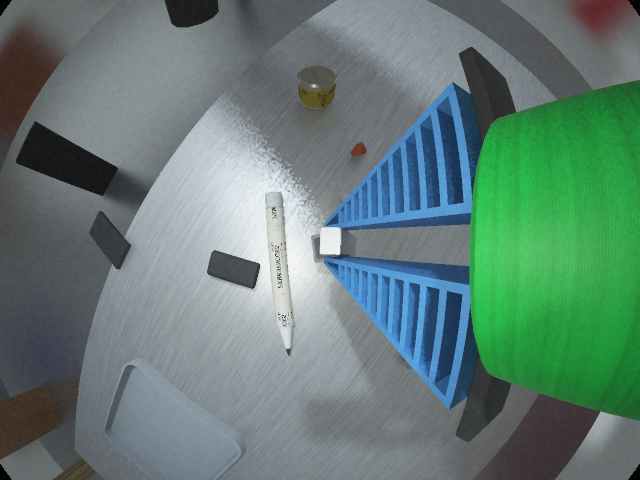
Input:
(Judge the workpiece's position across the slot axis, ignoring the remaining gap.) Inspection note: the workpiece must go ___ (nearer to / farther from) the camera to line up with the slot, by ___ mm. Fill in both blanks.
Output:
Farther from, 25.2 mm
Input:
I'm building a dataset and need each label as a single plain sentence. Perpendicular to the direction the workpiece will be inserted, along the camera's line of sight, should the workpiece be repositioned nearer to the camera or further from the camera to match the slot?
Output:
It should be repositioned further from the camera.
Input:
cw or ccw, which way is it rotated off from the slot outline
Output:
cw
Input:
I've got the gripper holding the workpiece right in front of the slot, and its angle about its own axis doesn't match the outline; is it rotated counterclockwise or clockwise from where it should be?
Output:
It's rotated 9° clockwise from where it should be.
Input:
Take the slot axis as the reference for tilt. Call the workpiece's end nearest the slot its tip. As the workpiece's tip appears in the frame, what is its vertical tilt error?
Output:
Tip tilted down
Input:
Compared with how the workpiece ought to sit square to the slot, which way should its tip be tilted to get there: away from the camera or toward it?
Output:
Toward it
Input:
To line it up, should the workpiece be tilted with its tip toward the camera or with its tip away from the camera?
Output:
Tilt it 15° with its tip toward the camera.
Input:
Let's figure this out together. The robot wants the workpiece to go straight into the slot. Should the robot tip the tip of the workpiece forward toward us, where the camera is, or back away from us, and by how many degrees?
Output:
Forward toward us, 15 degrees.
